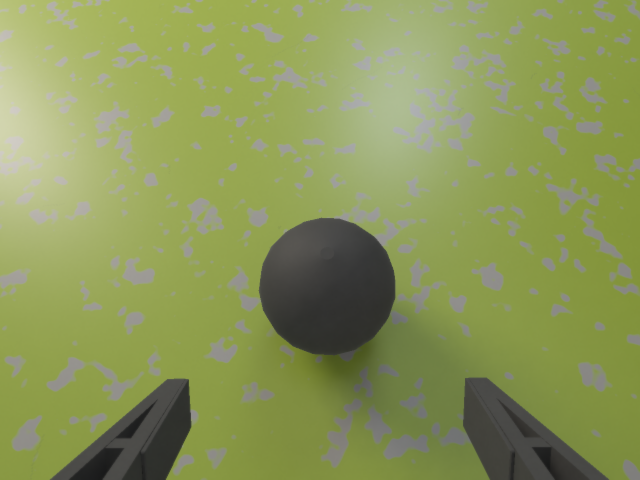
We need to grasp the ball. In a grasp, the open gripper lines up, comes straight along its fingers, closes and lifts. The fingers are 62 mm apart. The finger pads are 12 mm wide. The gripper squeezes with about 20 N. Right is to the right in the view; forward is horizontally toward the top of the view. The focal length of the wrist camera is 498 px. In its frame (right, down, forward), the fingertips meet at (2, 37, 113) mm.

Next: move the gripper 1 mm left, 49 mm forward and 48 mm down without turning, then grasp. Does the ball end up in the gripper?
Yes
